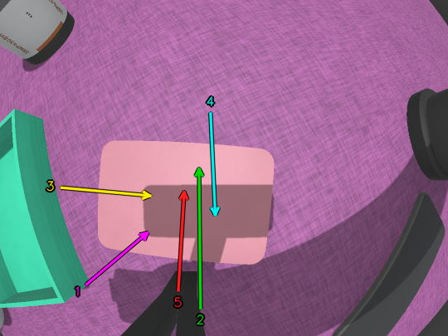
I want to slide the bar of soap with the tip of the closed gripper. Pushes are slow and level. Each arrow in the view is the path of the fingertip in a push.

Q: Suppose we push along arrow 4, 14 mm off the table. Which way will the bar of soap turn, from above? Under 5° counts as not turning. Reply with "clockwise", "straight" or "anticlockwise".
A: clockwise
